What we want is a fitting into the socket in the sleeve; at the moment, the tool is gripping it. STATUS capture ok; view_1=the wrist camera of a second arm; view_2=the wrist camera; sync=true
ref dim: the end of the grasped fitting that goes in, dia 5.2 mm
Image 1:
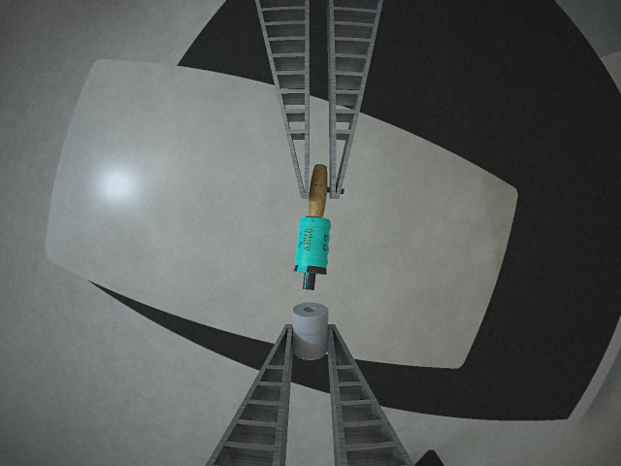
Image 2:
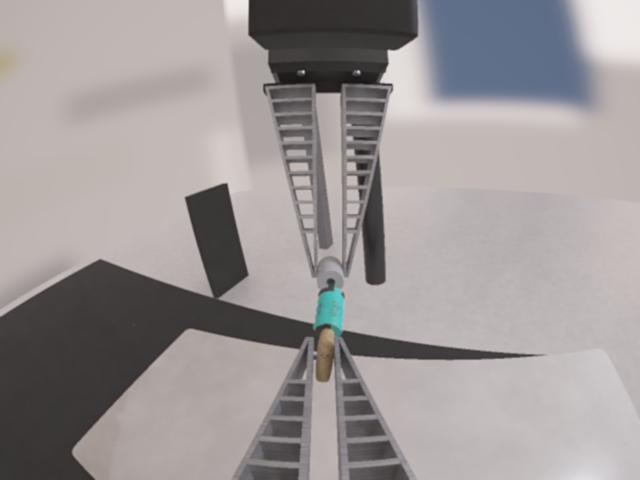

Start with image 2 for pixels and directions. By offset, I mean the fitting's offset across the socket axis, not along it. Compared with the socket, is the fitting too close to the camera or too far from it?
Too close
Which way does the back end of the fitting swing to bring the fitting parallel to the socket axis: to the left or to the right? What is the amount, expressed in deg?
7 degrees right
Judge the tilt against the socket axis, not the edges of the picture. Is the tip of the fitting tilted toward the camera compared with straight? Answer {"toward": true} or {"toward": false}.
{"toward": true}
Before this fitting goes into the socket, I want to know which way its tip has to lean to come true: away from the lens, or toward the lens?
Away from the lens
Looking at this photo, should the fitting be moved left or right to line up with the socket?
It should be moved left.
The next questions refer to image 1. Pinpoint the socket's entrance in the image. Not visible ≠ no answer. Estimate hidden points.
(310, 309)
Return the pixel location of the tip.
(308, 289)
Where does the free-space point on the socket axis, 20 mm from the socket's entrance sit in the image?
(310, 268)
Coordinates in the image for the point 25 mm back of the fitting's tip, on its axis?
(314, 234)
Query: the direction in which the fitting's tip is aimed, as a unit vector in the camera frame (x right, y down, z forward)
[-0.10, 0.98, -0.18]
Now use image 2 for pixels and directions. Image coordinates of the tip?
(332, 286)
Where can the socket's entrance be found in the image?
(330, 282)
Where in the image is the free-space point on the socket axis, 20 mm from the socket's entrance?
(331, 298)
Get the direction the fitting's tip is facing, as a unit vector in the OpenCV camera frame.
[0.10, -0.61, 0.78]
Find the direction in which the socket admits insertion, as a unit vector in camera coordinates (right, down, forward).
[0.01, -0.32, 0.95]
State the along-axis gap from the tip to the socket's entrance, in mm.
11.1
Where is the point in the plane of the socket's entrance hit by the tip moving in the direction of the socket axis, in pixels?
(331, 277)
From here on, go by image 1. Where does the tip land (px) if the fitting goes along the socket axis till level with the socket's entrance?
(308, 312)
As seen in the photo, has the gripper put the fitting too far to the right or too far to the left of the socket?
It has put it too far to the left.
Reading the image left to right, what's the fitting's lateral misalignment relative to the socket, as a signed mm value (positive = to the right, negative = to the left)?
-0.8 mm
